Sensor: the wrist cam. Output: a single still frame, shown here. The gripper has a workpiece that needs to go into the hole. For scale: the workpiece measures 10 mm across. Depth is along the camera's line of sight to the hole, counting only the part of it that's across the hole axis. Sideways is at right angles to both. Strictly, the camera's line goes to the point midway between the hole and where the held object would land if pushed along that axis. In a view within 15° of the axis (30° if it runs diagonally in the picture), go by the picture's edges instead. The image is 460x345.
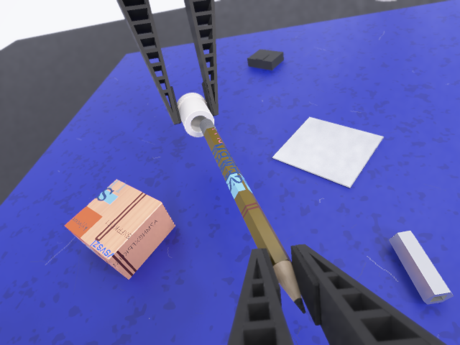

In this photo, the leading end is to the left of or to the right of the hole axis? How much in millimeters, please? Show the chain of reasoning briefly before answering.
Leading end at (205, 124), hole at (199, 124)
Gap along the axis ≈ 8.6 mm
Pushed straight in, it lands at (203, 119)
Its miss has a component of 5.3 px to the right
Scale that way ≈ 1.33 px/mm
Offset = 5.3 / 1.33 = 4.0 mm
So: 4.0 mm right
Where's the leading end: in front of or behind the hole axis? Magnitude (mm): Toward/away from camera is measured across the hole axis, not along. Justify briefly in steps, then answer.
Leading end at (205, 124), hole at (199, 124)
Gap along the axis ≈ 8.6 mm
Pushed straight in, it lands at (203, 119)
Its miss has a component of 3.0 px toward the viewer
Scale that way ≈ 1.16 px/mm
Offset = 3.0 / 1.16 = 2.6 mm
So: 2.6 mm in front
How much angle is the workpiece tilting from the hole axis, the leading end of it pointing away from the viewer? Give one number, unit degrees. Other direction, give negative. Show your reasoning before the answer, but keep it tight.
Leading end at (205, 124)
50 mm back along its center line: (225, 160)
If it were straight, that would be at (227, 164)
The difference has a component of 3.5 px toward the viewer
At about 1.28 px/mm, that's 3.5 / 1.28 = 2.7 mm
Its rear end leans asin(2.7 / 50) = 3° that way, so its leading end points away from the viewer
So: 3
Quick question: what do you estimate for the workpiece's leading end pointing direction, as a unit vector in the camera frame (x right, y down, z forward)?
[-0.29, -0.55, 0.78]
